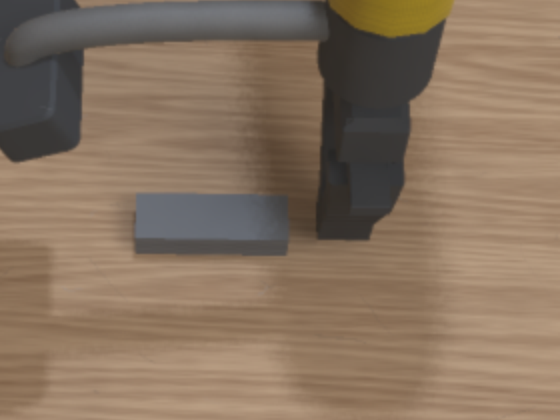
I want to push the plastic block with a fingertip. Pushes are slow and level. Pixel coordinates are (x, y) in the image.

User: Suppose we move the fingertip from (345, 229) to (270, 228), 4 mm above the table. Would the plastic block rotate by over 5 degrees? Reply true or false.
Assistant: false
